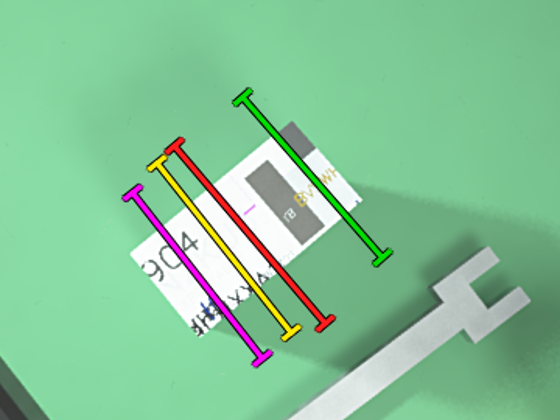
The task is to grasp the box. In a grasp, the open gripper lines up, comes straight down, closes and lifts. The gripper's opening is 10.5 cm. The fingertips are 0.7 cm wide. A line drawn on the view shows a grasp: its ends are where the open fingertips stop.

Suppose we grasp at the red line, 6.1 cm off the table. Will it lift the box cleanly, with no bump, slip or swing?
Yes.
